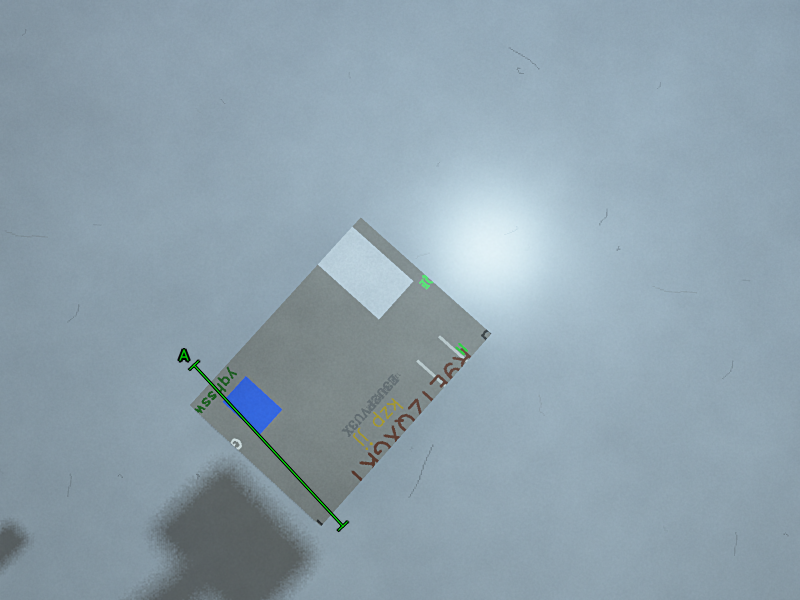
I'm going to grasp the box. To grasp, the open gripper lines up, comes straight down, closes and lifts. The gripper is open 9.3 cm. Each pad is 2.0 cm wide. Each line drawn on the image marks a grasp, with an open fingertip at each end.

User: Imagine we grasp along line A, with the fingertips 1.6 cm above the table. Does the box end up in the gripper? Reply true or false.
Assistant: true
